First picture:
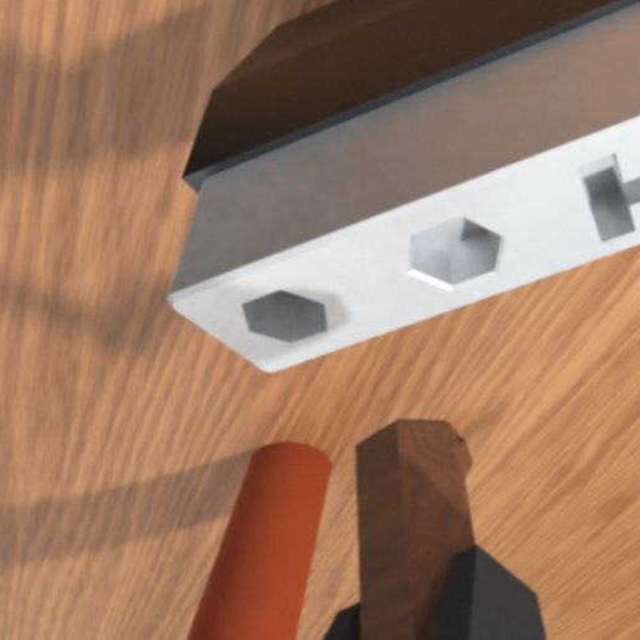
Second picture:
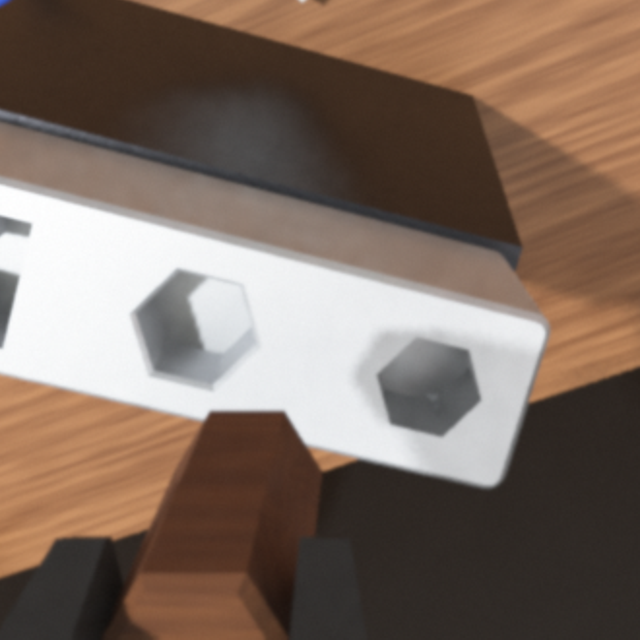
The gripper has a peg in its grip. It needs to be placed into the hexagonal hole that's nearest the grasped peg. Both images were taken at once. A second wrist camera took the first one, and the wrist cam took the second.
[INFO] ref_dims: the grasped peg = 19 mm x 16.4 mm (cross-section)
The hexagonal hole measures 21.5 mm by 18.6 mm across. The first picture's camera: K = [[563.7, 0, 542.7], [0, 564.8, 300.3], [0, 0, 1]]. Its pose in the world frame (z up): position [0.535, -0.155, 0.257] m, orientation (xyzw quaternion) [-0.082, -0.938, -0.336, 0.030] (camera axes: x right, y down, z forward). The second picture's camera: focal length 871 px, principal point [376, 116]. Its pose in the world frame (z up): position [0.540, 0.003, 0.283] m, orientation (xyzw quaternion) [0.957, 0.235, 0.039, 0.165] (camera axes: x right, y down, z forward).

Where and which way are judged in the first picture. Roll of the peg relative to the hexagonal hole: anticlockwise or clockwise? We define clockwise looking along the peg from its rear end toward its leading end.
anticlockwise
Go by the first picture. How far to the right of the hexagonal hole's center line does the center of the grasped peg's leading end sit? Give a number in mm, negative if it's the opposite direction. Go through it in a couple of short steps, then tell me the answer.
Leading end at [409, 440], hexagonal hole at [456, 256]
Gap along the axis ≈ 39.7 mm
Pushed straight in, it lands at [403, 276]
Its miss has a component of 54.3 px to the left
Scale that way ≈ 4.61 px/mm
Offset = 54.3 / 4.61 = 11.8 mm
=> -11.8
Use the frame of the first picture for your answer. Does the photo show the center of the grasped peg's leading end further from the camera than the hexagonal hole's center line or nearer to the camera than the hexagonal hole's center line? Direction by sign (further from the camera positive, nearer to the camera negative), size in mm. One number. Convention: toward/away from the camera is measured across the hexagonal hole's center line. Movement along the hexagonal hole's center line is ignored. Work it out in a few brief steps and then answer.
The first picture: leading end at [409, 440], hexagonal hole at [456, 256]
The second picture: leading end at [249, 466], hexagonal hole at [195, 330]
Let g be the gap along the axis, d the offset away from the first picture's camera, and s the offset to the right in the first picture
s ≈ -11.8 mm
In the first picture it looks 31.7 mm out along the axis: 0.71 g + 0.7 d + 0.05 s = 31.7
In the second picture it looks 13.6 mm out along the axis: 0.39 g - 0.88 d - 0.27 s = 13.6
Solving: g = 39.8 mm, d = 5.8 mm
=> 5.8
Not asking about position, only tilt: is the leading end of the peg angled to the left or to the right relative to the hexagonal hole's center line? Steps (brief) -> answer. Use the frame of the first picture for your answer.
Leading end at [409, 440]
30 mm back along its center line: [427, 625]
If it were straight, that would be at [415, 628]
The difference has a component of 12.1 px to the right
At about 7.11 px/mm, that's 12.1 / 7.11 = 1.7 mm
Its rear end leans asin(1.7 / 30) = 3° that way, so its leading end points to the left
=> left
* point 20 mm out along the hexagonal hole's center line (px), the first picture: [465, 328]
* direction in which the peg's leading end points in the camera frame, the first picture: [-0.24, -0.74, 0.63]
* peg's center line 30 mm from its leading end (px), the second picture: [204, 627]
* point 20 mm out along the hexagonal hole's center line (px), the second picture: [175, 380]
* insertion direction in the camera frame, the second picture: [-0.06, -0.13, 0.99]
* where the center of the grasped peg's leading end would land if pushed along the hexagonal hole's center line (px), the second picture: [269, 345]
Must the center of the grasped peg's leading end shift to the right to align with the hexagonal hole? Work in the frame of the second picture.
no
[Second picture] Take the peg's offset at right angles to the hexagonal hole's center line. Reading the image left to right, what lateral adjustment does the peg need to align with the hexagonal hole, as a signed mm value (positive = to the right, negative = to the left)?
-13.0 mm
